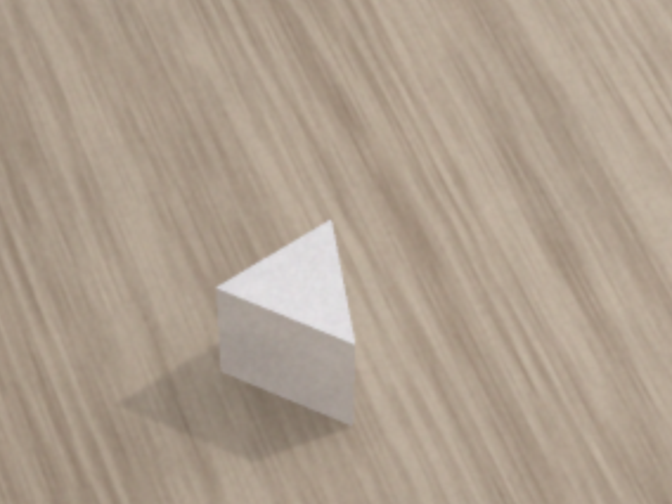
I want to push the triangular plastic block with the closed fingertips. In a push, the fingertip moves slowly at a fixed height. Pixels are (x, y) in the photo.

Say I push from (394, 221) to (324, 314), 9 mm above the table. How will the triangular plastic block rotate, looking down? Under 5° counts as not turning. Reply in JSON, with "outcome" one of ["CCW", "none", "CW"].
{"outcome": "CCW"}
